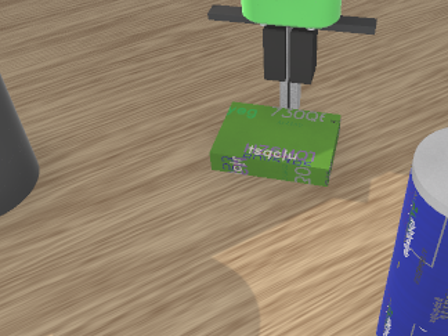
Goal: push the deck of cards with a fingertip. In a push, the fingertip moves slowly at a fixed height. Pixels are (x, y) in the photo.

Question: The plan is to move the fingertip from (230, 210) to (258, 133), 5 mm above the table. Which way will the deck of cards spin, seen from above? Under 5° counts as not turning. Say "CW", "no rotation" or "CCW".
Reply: CW

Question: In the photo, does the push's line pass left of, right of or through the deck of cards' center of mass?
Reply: Left of it

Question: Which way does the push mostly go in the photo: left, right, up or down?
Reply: up
